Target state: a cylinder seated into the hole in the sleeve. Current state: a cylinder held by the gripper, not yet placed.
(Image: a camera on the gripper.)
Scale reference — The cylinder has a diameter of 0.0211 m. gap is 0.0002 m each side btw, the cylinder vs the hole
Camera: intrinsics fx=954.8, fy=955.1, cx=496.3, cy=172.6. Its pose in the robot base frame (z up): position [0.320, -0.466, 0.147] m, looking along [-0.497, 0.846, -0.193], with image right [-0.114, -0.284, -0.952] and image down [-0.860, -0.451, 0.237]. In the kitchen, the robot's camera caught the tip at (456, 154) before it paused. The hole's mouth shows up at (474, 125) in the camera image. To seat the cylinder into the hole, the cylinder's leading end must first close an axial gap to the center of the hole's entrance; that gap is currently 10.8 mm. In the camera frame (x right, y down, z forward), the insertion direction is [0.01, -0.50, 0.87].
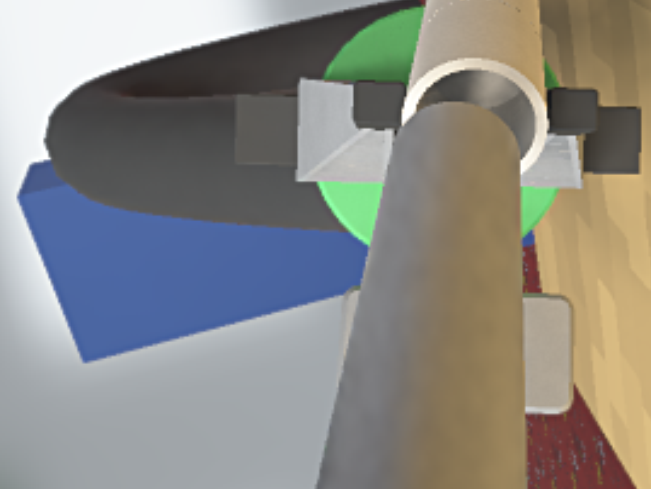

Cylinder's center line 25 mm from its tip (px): (447, 239)
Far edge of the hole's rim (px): (470, 178)
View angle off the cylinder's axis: 29.1°
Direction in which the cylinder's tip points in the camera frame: [0.01, -0.50, 0.87]
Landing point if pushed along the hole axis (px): (459, 124)
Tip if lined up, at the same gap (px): (472, 155)
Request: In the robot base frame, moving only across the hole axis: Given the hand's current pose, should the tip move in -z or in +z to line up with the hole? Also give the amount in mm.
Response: 3 mm -z
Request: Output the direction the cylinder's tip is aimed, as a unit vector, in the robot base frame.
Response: [0.00, 0.96, -0.30]
